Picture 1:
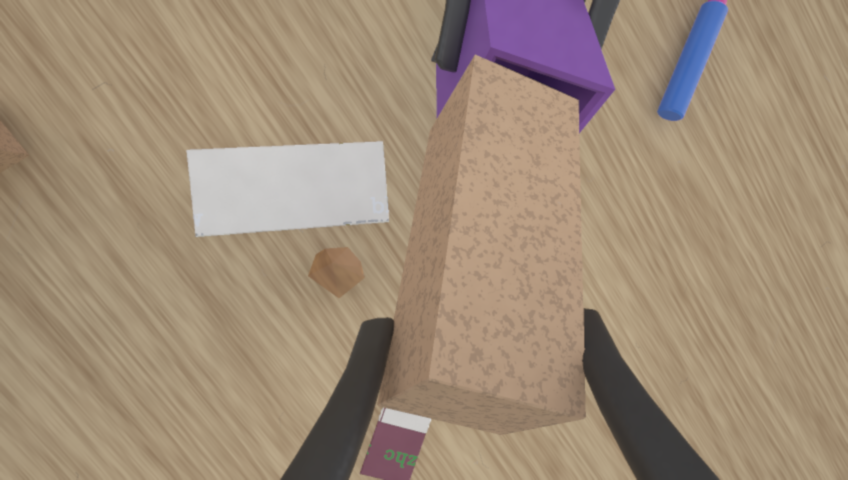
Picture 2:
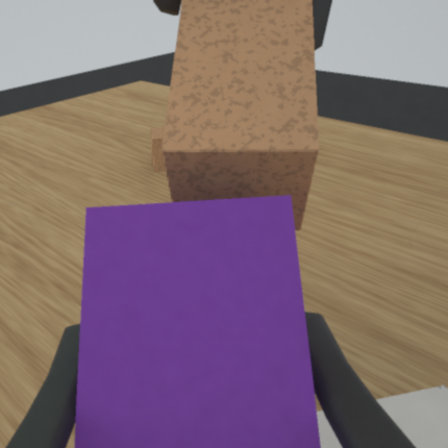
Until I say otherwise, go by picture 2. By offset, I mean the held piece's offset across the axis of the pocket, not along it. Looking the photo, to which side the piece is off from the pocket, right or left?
Right
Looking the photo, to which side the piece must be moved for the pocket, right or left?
Left
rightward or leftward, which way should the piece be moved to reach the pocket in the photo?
leftward
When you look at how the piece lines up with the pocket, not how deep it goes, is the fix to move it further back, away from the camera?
Yes
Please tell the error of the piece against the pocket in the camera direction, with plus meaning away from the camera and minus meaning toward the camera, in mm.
-5.5 mm
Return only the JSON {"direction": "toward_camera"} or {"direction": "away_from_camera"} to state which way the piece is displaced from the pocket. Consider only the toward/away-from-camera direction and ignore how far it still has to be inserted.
{"direction": "toward_camera"}
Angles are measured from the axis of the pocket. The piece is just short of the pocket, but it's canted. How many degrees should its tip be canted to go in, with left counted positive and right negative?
-6.0°
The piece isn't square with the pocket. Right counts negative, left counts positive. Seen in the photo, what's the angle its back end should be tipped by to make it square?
6.0°
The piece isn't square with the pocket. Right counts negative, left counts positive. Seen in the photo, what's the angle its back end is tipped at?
-6.0°
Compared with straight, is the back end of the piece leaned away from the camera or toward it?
Away from the camera
